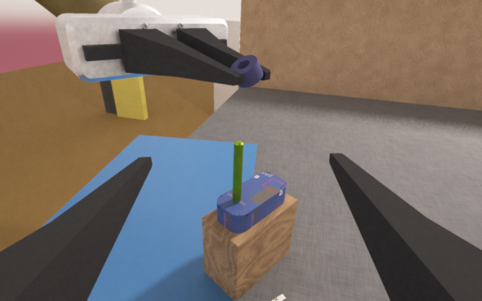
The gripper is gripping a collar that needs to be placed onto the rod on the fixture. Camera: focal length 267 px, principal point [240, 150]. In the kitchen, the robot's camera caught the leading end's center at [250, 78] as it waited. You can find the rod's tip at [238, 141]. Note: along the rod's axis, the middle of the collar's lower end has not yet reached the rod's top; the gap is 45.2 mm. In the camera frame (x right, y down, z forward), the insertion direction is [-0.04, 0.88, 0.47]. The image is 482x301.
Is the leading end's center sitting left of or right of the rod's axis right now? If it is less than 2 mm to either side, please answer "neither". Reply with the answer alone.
right
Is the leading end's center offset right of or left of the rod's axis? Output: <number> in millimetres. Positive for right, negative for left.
5.8
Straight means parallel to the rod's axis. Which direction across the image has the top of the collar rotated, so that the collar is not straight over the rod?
Left
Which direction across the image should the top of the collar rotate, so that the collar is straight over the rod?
Right
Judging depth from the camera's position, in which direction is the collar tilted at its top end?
Toward the camera's position
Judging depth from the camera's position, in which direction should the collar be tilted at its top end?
Away from the camera's position
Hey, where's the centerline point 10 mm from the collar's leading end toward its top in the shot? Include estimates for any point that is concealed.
[244, 66]
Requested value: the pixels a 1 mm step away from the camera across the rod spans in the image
0.6
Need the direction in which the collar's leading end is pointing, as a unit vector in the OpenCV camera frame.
[0.41, 0.58, 0.71]
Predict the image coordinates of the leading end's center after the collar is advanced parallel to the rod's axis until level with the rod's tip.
[246, 140]
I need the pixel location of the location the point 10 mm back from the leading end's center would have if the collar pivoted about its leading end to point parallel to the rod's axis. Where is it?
[251, 62]
